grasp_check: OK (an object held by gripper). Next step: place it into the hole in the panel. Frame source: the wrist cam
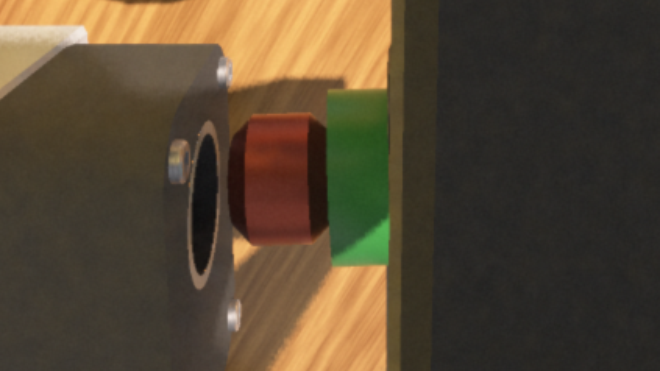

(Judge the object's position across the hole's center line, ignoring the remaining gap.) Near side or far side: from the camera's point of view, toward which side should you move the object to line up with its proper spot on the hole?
Near side

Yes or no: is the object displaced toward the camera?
No

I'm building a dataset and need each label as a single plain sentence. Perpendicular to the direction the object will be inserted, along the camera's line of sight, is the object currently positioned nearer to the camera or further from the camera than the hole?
It is positioned further from the camera.

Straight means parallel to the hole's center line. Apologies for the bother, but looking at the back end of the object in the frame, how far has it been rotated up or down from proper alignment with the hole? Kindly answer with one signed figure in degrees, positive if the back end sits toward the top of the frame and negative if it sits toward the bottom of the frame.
+2°

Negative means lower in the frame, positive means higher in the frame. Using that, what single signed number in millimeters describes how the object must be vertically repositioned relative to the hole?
-3.1 mm

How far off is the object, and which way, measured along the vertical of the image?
3.1 mm toward the top
